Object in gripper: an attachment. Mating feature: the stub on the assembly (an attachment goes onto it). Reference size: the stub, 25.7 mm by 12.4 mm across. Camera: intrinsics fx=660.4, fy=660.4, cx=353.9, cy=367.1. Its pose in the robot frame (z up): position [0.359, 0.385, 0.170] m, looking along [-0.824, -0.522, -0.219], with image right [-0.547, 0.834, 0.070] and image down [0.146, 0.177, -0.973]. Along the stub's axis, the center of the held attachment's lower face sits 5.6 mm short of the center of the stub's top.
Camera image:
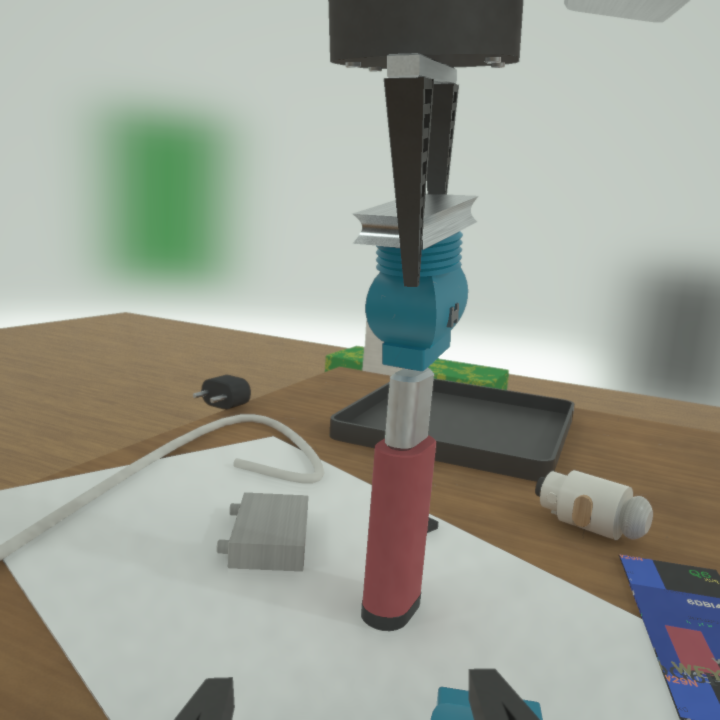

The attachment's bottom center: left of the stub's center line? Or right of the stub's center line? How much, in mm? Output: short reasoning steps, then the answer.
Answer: Bottom at (417, 355), stub at (412, 371)
Gap along the axis ≈ 5.6 mm
Pushed straight on, it lands at (416, 369)
Its miss has a component of 3.1 px right
Scale that way ≈ 2.51 px/mm
Offset = 3.1 / 2.51 = 1.2 mm
Answer: right, 1.2 mm
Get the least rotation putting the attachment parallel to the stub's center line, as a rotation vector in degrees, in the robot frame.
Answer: [1, -10, 0]
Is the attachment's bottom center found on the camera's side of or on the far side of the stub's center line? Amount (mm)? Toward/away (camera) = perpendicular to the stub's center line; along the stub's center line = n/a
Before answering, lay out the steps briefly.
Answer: Bottom at (417, 355), stub at (412, 371)
Gap along the axis ≈ 5.6 mm
Pushed straight on, it lands at (416, 369)
Its miss has a component of 2.2 px away from the camera
Scale that way ≈ 0.54 px/mm
Offset = 2.2 / 0.54 = 4.1 mm
Answer: far side, 4.1 mm
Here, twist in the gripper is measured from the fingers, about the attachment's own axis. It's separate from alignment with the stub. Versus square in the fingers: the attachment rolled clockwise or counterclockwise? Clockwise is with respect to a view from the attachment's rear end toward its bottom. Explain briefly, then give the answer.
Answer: Across its bottom, its midline runs from (397, 352) to (438, 358)
Square in the fingers, that would run from (395, 354) to (439, 357)
So it's rolled about 14° clockwise
Answer: clockwise
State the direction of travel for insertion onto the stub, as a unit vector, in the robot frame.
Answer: [0.00, 0.00, -1.00]
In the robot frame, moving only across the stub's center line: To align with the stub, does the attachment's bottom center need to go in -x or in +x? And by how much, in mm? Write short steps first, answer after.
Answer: Move right ≈ -1.2 mm, along [-0.45, 0.89, 0.00]
Move away from the camera ≈ -4.0 mm, along [-0.89, -0.45, 0.00]
x: -1.2 × -0.45 + -4.0 × -0.89 = 4.1 mm
Answer: +x, 4.1 mm
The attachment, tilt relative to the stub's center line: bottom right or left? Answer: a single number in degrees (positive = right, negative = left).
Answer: +4
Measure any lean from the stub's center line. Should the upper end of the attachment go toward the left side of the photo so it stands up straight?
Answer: No
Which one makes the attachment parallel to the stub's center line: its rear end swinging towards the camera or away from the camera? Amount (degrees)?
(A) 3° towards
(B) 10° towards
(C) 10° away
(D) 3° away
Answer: C
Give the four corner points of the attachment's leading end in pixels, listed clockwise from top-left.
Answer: (380, 364), (412, 340), (451, 346), (423, 372)
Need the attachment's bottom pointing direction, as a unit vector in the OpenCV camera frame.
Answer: [0.02, 0.93, 0.37]
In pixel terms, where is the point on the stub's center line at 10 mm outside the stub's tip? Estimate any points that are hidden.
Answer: (415, 346)
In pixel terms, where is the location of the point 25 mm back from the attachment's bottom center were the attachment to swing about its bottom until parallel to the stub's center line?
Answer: (423, 293)
